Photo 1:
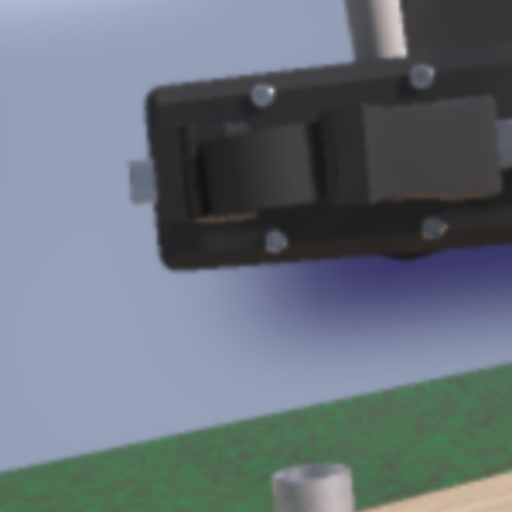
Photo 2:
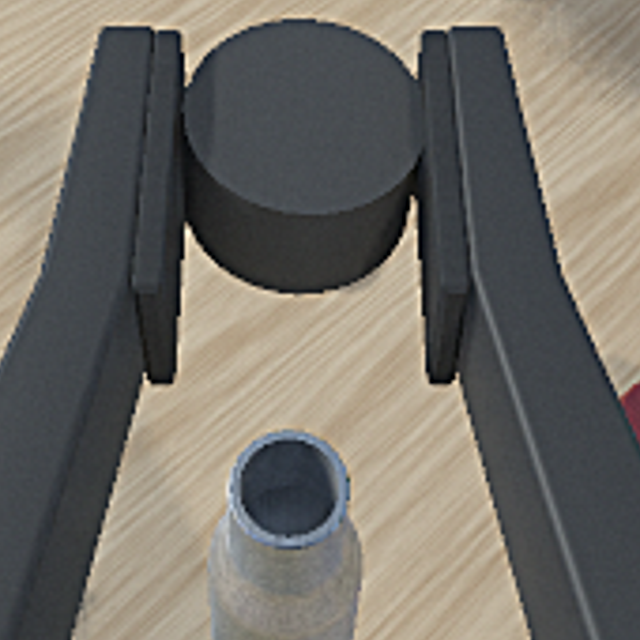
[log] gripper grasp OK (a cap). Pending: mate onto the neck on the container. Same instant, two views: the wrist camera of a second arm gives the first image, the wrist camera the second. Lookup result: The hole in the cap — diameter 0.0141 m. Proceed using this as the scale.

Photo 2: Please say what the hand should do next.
Swing the cap's tail end 2 degrees left, pivoting on its bottom. Move the cap 0.5 mm right and 6.5 mm closer to the camera. Then guide it straight on.
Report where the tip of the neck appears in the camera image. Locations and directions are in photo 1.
(310, 471)
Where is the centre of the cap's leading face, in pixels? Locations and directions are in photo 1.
(273, 208)
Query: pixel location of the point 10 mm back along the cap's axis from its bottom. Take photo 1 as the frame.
(263, 143)
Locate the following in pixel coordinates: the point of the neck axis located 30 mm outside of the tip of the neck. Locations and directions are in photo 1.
(288, 287)
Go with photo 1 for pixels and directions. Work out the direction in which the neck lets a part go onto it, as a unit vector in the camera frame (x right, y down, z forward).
[0.12, 0.99, 0.10]
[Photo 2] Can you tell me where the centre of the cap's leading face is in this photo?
(296, 195)
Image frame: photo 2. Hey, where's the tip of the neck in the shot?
(289, 487)
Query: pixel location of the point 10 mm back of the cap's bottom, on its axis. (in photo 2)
(304, 123)
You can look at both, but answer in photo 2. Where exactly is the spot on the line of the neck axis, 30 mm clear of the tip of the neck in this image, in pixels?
(295, 343)
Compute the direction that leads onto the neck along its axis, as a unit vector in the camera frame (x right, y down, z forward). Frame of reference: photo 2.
[-0.03, 0.69, 0.73]
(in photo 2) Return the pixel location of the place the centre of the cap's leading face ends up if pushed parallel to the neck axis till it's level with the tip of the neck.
(286, 426)
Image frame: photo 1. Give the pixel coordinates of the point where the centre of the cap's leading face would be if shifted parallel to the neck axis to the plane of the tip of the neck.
(305, 480)
